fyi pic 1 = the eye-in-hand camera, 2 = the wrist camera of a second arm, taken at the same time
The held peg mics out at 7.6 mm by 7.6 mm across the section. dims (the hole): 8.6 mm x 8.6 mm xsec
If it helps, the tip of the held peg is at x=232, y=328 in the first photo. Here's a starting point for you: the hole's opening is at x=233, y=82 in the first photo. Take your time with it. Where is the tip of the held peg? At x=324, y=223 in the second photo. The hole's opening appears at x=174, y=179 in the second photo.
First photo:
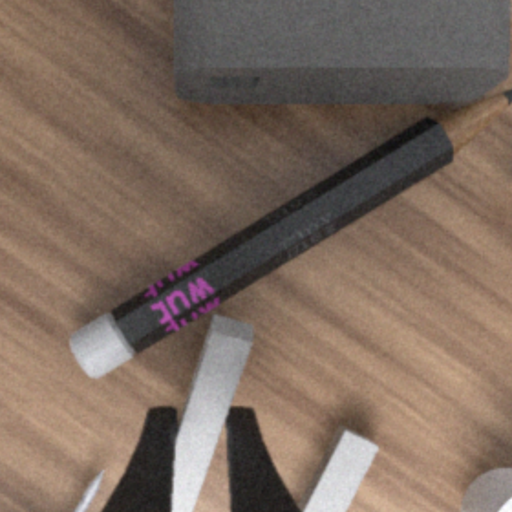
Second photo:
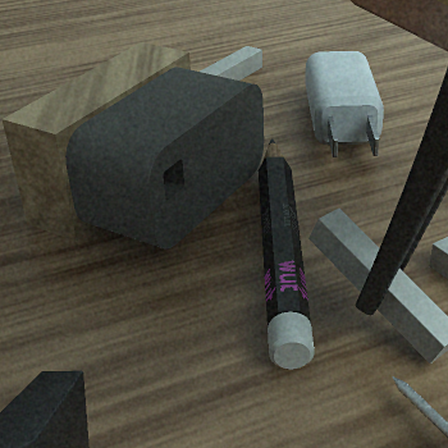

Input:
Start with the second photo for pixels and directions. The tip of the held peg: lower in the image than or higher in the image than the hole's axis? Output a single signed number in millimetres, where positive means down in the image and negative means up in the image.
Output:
0.1
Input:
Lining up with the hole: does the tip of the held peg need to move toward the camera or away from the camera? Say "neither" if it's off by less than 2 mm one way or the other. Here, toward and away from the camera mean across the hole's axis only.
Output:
neither
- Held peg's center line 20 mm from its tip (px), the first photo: x=201, y=419
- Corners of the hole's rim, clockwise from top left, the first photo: x=209, y=76, x=259, y=76, x=256, y=87, x=208, y=87
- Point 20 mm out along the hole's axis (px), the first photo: x=233, y=197
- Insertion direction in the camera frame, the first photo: [0.00, -1.00, -0.07]
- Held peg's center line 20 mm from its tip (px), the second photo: x=381, y=281
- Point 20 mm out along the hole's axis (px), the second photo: x=240, y=198
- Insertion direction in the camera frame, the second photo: [-0.88, -0.28, 0.38]
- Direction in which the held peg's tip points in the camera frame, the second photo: [-0.65, -0.69, 0.31]
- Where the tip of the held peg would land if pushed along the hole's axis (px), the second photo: x=174, y=180
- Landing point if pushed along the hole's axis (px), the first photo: x=233, y=82
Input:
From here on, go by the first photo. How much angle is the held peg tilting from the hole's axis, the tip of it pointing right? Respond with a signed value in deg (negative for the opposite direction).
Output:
17
